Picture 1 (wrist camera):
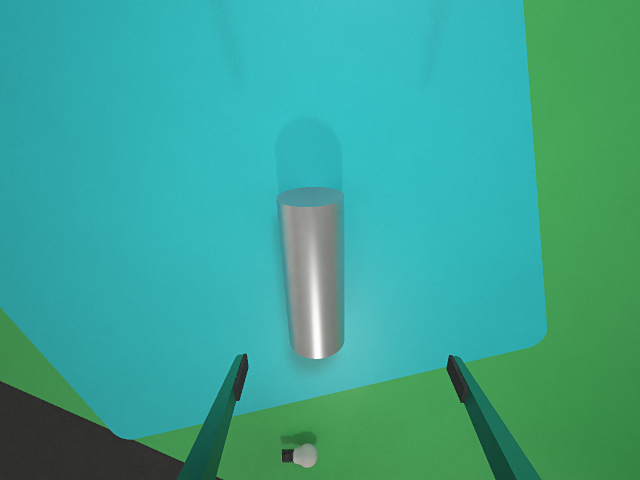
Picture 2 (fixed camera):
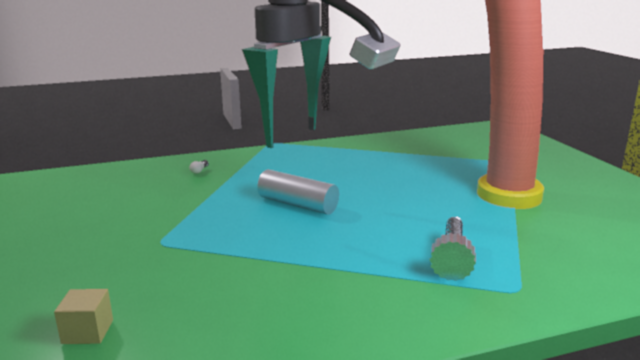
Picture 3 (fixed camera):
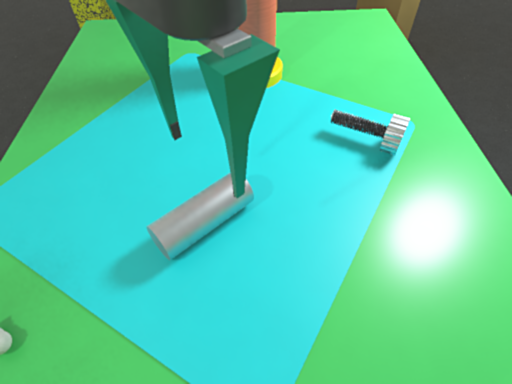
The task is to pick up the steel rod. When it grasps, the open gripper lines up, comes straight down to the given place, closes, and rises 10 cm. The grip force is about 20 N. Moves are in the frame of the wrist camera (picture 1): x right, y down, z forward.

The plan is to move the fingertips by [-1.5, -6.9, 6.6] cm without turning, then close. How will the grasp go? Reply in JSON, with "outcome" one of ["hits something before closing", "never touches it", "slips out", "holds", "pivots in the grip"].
{"outcome": "pivots in the grip"}

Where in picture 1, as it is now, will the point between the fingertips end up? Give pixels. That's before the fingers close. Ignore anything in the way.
[315, 214]
